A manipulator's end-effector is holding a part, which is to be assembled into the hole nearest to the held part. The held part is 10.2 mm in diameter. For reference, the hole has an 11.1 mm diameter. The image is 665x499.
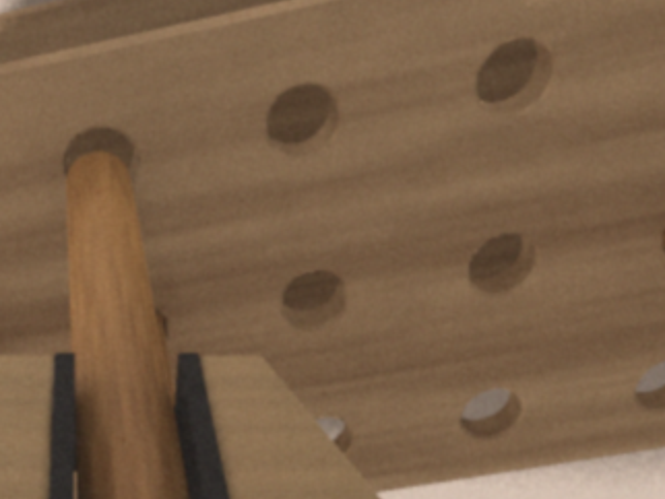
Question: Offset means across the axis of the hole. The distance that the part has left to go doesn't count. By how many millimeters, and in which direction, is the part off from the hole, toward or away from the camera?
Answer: 2.3 mm away from the camera

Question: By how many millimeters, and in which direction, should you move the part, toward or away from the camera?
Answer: 2.3 mm toward the camera

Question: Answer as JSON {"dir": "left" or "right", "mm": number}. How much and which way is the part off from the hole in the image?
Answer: {"dir": "left", "mm": 0.7}

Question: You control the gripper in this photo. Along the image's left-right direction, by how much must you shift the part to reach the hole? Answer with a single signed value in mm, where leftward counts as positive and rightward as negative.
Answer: -0.7 mm

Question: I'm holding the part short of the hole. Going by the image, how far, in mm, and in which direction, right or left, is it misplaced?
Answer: 0.7 mm, left
